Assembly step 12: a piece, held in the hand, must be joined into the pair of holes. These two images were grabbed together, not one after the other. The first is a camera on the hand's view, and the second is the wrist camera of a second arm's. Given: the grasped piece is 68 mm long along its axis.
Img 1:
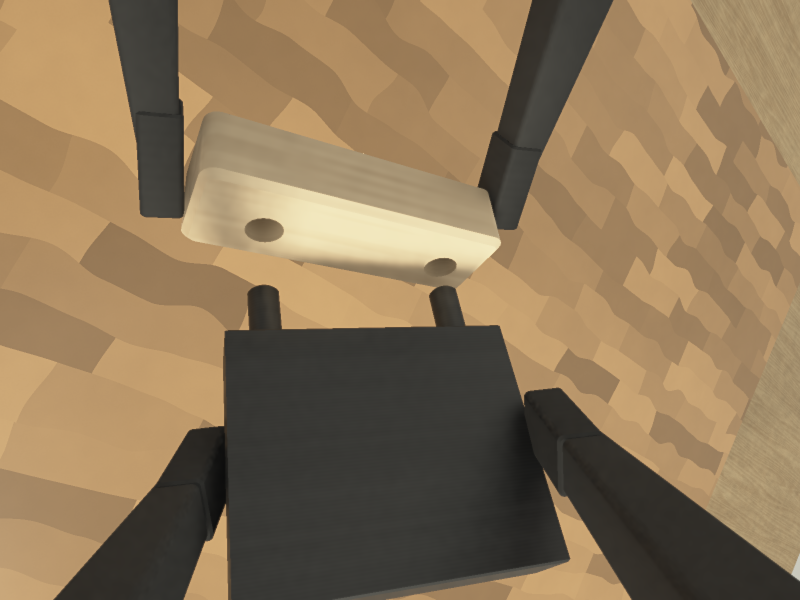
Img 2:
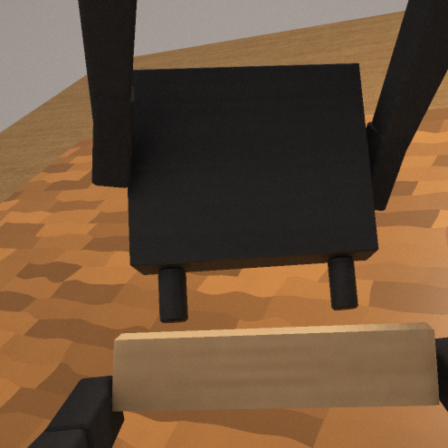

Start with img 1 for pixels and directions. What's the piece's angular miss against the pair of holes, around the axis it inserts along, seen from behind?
12 degrees counterclockwise
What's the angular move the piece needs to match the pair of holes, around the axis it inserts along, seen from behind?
12 degrees clockwise
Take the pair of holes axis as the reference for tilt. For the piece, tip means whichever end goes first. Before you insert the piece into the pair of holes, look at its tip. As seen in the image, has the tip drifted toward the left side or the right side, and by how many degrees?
The left side, 3 degrees
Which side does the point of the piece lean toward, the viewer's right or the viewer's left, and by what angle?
The viewer's left, 3°
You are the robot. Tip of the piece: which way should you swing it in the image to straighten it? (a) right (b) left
a
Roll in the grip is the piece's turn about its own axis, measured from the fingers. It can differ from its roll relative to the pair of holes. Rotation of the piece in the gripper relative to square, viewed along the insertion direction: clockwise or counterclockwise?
Clockwise
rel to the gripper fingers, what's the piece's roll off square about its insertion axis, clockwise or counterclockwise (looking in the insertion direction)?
clockwise
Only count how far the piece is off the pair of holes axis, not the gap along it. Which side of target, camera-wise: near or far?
Far.
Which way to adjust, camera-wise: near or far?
Near.
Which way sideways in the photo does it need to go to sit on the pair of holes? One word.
right
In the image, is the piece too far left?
Yes
